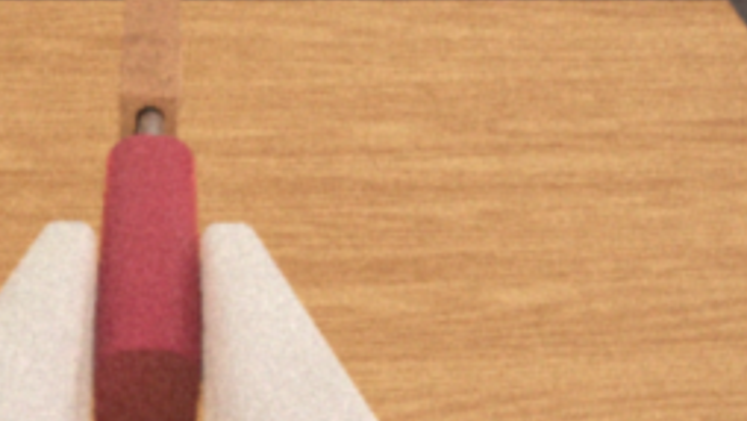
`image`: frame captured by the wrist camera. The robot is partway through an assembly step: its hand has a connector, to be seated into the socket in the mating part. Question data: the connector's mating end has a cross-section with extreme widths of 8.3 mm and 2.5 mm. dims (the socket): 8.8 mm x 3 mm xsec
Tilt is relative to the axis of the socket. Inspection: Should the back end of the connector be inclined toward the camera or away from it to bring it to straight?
The back end should be inclined 11.7° away from the camera.
